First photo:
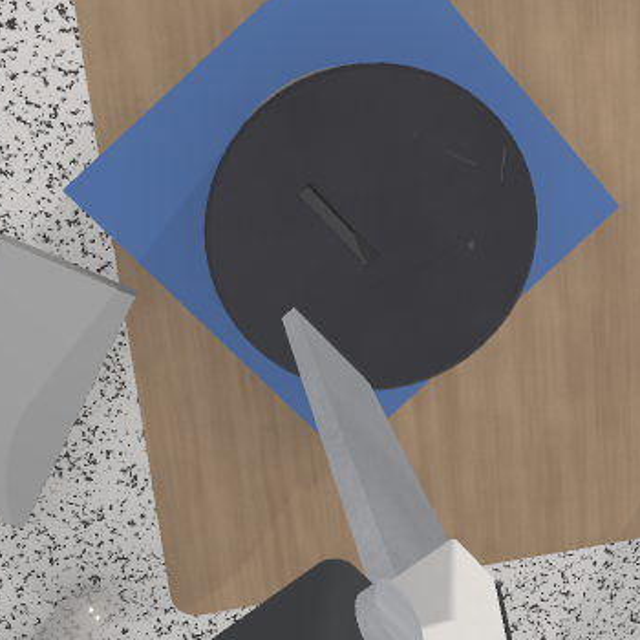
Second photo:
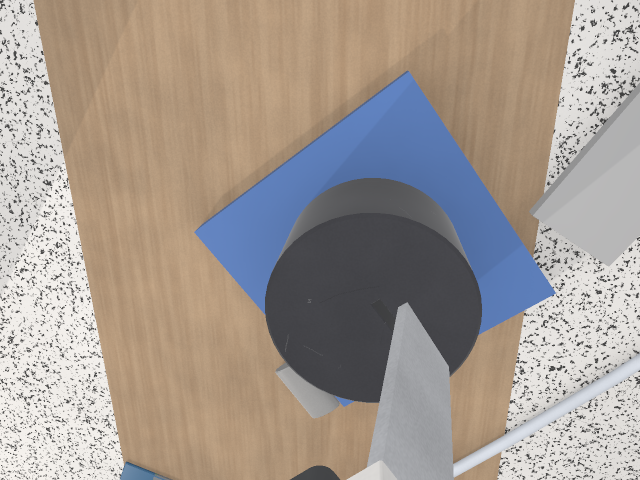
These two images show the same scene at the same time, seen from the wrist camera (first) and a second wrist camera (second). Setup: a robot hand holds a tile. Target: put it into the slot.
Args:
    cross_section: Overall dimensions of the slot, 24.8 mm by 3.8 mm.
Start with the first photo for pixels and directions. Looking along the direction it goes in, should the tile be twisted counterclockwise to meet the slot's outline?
Yes.
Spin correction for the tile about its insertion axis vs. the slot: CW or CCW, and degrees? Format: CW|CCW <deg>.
CCW 2
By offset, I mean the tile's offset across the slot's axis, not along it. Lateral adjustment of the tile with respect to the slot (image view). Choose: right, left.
Right
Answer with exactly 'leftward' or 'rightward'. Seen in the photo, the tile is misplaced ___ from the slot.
leftward
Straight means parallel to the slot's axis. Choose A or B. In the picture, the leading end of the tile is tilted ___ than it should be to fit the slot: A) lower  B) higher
B
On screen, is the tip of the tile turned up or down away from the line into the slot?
up
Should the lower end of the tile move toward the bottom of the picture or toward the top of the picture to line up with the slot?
up
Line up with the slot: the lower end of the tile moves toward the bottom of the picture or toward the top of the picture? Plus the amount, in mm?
up, 18.6 mm
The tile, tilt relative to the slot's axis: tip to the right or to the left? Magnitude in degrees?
left, 7 degrees
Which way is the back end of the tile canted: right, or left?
It's canted right.
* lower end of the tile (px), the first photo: (326, 351)
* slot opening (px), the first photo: (338, 225)
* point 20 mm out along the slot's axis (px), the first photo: (345, 243)
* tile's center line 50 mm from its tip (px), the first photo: (393, 509)
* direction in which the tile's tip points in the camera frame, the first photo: [-0.26, -0.26, 0.93]
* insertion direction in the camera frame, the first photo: [-0.13, -0.17, 0.98]
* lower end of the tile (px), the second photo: (423, 336)
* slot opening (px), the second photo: (394, 325)
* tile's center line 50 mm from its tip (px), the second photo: (417, 440)
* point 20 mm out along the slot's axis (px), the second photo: (396, 355)
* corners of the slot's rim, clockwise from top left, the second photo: (371, 304), (379, 299), (415, 346), (407, 350)
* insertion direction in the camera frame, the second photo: [0.10, -0.36, 0.93]
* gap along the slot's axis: 35.8 mm
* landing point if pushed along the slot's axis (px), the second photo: (415, 284)
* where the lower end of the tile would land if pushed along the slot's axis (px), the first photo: (318, 298)
